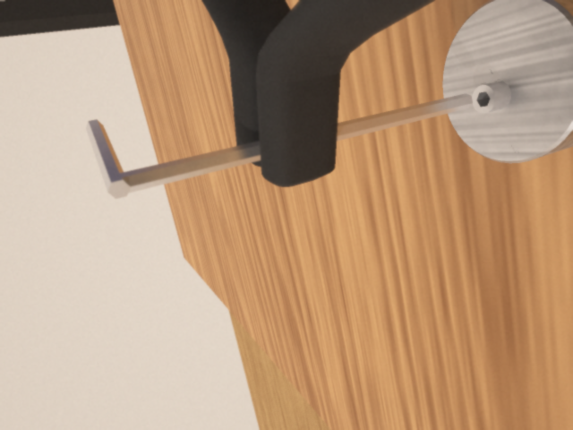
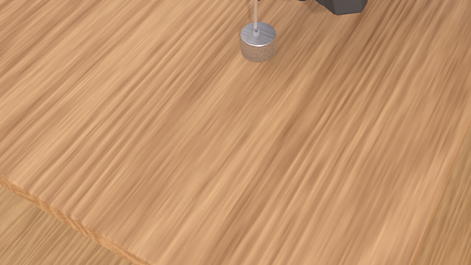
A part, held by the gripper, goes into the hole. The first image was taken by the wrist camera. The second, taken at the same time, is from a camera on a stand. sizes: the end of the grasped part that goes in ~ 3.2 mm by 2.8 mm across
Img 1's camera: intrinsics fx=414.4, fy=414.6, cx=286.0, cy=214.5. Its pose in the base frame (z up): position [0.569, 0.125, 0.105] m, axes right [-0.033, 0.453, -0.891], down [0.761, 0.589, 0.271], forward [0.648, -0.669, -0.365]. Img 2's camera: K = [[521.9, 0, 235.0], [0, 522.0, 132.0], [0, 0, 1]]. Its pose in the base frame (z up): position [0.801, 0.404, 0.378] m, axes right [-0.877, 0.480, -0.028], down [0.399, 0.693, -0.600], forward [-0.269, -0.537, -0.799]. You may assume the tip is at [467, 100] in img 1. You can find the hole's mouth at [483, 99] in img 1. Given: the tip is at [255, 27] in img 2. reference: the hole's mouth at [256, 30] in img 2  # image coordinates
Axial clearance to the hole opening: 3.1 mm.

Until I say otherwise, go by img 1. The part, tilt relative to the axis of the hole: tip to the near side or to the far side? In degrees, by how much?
1° to the far side

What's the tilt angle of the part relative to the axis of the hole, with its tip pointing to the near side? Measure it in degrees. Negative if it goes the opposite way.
-1

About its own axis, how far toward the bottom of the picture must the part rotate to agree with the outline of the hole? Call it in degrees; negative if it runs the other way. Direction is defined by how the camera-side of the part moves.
-23

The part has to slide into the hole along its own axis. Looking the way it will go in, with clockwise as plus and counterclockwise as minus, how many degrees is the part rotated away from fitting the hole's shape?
+23°

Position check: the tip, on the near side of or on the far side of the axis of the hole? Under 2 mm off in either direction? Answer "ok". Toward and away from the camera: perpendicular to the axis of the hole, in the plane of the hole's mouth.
ok

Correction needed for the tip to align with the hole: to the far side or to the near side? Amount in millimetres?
1.3 mm to the near side

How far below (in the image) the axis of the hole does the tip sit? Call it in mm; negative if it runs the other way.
-0.5
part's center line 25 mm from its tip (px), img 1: [374, 123]
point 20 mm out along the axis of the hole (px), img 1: [410, 116]
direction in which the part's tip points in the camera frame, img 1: [0.88, -0.28, 0.38]
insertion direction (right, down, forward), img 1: [0.89, -0.27, 0.36]
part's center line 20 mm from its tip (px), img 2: [255, 11]
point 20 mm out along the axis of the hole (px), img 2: [256, 14]
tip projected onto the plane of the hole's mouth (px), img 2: [255, 29]
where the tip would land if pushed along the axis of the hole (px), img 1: [478, 98]

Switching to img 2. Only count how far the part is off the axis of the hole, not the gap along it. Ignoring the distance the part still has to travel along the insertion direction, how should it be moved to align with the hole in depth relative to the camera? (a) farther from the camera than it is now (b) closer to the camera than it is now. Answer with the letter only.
b

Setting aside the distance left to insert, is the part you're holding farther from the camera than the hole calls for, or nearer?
Farther
